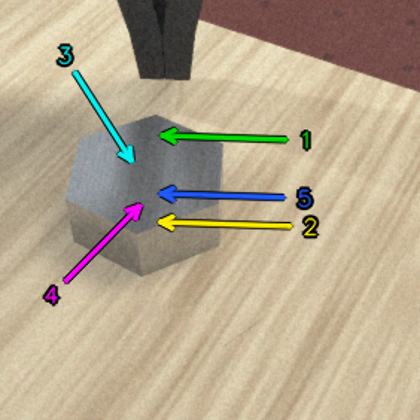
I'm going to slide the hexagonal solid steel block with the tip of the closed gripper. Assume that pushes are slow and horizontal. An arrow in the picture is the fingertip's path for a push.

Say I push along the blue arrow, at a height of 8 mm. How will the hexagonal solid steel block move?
It slides along with almost no turn.
